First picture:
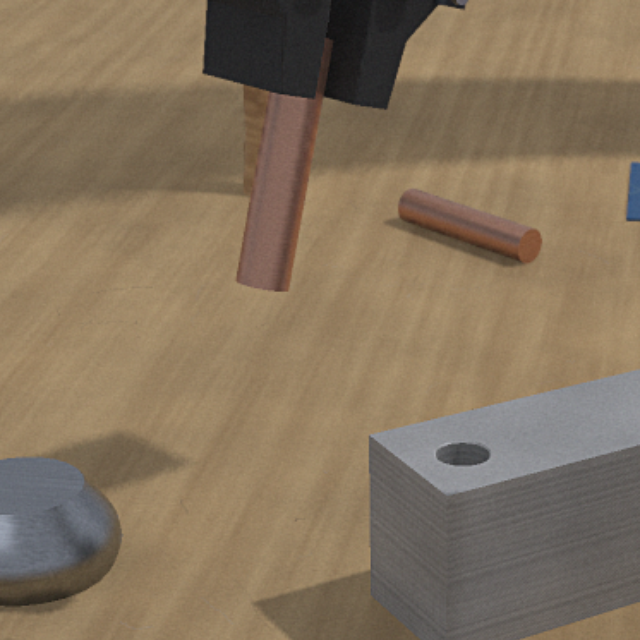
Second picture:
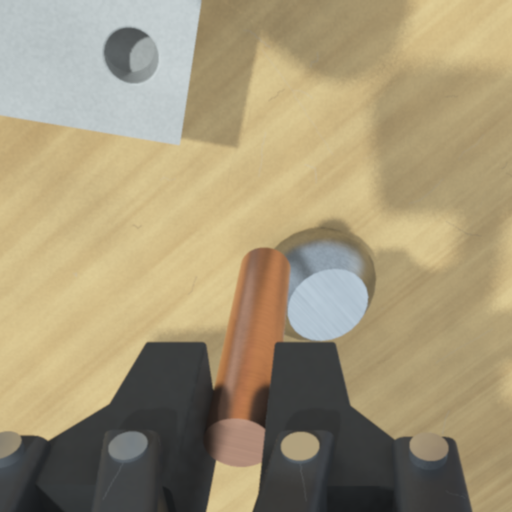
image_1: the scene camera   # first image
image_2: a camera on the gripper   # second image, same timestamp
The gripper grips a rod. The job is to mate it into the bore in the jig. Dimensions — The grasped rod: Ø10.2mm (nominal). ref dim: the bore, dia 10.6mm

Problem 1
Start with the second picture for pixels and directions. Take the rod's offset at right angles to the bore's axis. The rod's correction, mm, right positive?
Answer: -9.4 mm
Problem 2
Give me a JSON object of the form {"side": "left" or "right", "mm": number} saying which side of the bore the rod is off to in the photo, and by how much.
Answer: {"side": "right", "mm": 9.4}
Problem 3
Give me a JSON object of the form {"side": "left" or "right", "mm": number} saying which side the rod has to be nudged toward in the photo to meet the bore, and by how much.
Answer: {"side": "left", "mm": 9.4}
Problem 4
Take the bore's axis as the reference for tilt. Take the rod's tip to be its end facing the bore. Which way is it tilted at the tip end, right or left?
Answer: right
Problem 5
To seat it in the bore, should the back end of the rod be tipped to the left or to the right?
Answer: right
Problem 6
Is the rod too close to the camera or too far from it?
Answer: Too far
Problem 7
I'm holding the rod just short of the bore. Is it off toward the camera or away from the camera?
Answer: It's off away from the camera.
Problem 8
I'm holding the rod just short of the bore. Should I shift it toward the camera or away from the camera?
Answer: I should shift it toward the camera.
